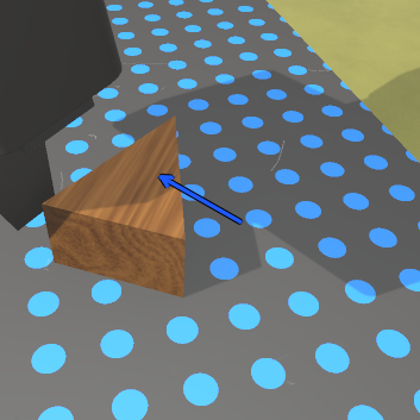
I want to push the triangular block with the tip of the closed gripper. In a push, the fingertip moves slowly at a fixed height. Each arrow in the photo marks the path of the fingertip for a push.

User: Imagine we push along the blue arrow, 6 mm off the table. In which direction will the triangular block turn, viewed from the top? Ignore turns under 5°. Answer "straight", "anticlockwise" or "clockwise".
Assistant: anticlockwise
